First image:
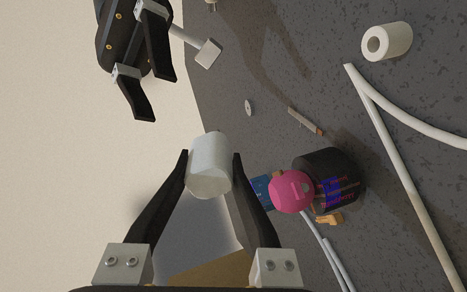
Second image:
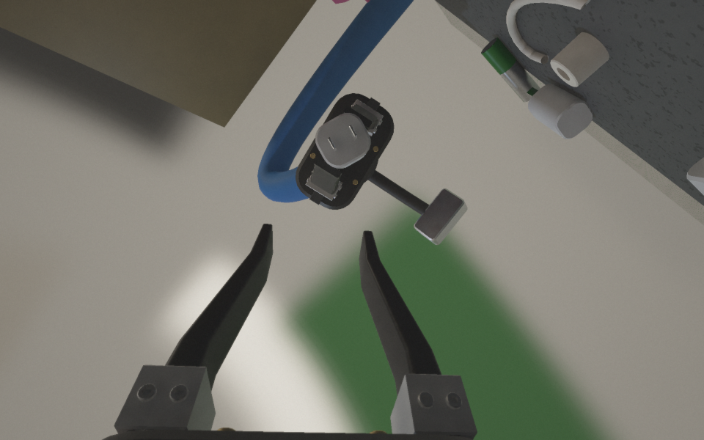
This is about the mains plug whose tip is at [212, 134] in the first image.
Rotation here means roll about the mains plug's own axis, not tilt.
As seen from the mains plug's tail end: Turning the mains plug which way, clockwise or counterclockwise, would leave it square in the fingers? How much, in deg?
Clockwise, 29°
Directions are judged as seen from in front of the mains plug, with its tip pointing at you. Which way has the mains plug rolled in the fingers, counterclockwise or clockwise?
Clockwise
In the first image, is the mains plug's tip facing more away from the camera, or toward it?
Away
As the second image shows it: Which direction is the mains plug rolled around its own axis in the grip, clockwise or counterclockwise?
Clockwise
